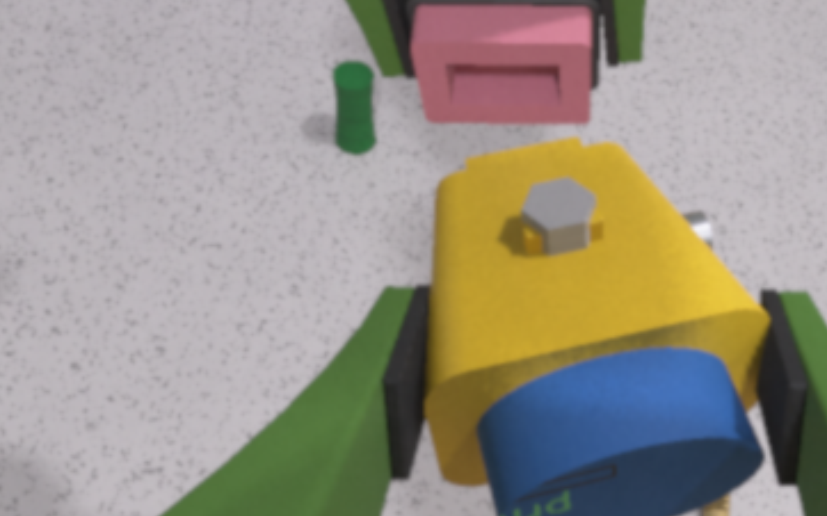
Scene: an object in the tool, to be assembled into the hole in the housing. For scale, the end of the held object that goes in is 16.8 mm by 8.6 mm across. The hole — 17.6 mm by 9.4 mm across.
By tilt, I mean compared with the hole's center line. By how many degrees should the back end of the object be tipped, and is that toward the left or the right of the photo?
15°, toward the left.
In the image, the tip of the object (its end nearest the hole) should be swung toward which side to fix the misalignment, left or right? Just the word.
right
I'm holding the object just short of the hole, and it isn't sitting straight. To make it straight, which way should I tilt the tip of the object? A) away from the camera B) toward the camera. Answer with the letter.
B
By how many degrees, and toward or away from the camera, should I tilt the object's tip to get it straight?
12 degrees, toward the camera.
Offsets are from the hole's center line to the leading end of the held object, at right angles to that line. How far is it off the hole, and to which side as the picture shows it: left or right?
4 mm to the right
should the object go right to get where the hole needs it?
no
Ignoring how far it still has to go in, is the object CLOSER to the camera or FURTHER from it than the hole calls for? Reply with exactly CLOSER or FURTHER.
CLOSER
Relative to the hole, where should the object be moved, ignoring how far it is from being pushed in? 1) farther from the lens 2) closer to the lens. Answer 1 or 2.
1
